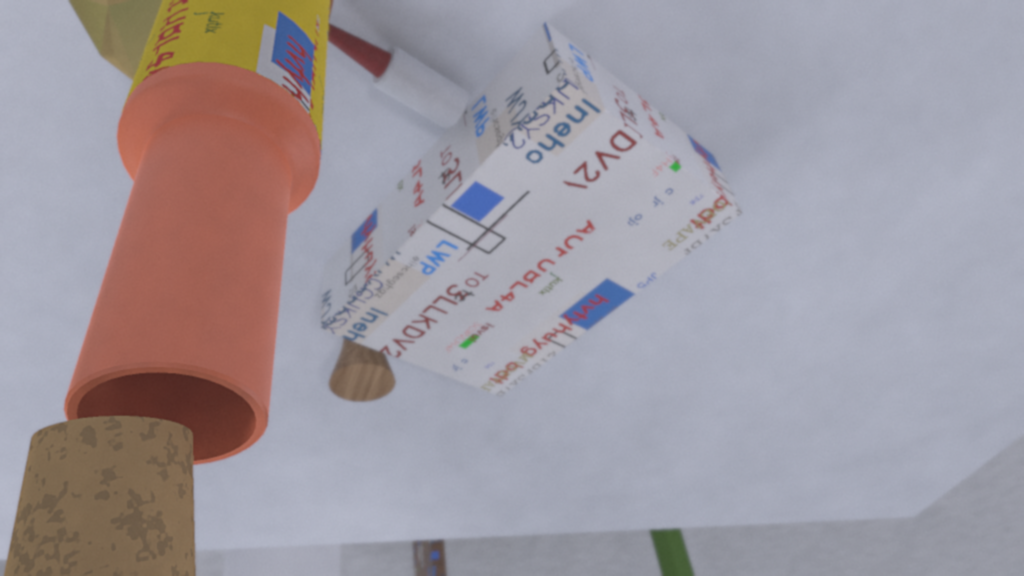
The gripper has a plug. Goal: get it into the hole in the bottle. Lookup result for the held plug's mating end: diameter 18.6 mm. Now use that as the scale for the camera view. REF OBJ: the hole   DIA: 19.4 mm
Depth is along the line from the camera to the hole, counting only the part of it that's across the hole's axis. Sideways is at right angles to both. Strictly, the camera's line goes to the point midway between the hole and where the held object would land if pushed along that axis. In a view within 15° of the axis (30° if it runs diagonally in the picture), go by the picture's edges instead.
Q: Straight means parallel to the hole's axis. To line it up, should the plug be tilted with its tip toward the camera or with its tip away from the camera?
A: Tilt it 13.7° with its tip away from the camera.
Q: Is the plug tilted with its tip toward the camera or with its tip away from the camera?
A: It's tilted 13.7° with its tip toward the camera.
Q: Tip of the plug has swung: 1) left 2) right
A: 1
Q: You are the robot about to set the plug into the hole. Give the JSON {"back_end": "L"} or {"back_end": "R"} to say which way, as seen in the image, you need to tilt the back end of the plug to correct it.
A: {"back_end": "L"}
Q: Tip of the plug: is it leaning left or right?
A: Left.
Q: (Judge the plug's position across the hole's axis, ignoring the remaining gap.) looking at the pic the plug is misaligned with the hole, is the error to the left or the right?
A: to the left
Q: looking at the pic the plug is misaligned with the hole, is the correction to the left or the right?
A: to the right
